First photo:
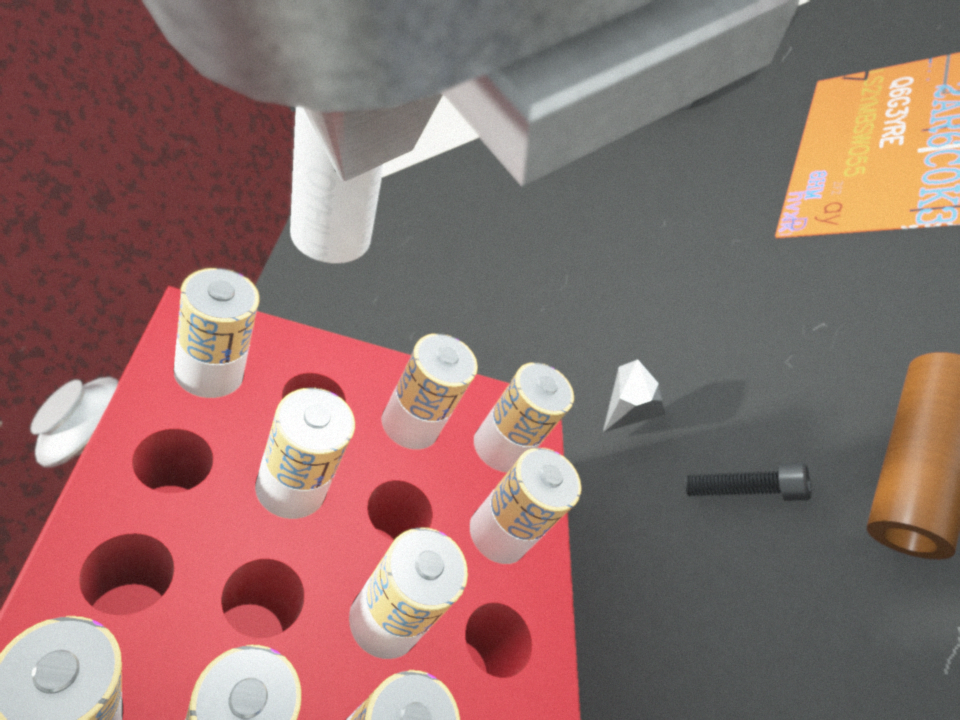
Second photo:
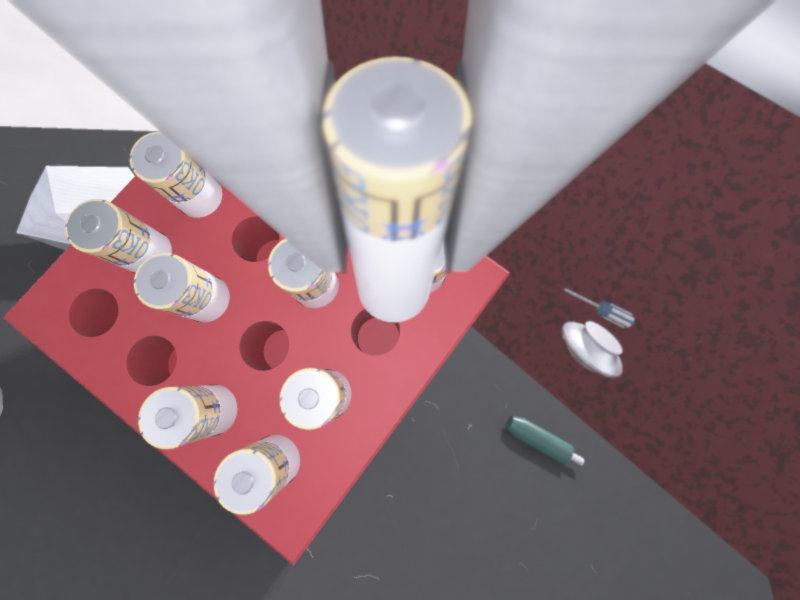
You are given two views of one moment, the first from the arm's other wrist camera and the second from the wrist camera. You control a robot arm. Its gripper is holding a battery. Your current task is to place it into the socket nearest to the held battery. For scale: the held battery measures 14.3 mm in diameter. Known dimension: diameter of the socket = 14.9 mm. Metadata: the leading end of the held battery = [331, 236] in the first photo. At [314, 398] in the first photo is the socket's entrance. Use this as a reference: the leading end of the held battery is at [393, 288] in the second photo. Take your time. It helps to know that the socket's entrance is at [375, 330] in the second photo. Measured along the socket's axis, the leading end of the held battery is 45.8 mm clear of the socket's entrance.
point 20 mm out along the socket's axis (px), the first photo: [333, 343]
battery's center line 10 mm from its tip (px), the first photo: [335, 194]
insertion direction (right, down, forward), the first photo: [-0.37, 0.61, 0.70]
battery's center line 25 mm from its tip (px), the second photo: [395, 231]
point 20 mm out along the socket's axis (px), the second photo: [371, 322]
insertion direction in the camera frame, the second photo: [-0.01, 0.17, 0.99]
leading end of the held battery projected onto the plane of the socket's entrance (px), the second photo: [395, 318]
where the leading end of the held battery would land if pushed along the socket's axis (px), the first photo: [288, 382]

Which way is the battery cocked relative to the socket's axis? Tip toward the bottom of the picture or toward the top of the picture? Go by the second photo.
down

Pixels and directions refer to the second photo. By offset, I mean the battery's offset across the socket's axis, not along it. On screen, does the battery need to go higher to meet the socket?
No

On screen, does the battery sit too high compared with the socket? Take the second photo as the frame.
Yes

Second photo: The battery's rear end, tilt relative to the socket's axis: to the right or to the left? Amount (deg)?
1 deg right

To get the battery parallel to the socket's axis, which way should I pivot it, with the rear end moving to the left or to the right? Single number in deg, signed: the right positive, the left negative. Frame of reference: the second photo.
-1

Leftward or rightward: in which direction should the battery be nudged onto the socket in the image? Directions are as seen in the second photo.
Leftward

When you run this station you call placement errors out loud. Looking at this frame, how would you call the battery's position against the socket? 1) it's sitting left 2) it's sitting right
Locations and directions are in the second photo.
2

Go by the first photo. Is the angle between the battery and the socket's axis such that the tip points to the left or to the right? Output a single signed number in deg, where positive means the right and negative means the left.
+7

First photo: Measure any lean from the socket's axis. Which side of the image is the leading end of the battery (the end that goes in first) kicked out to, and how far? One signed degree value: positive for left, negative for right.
-7°
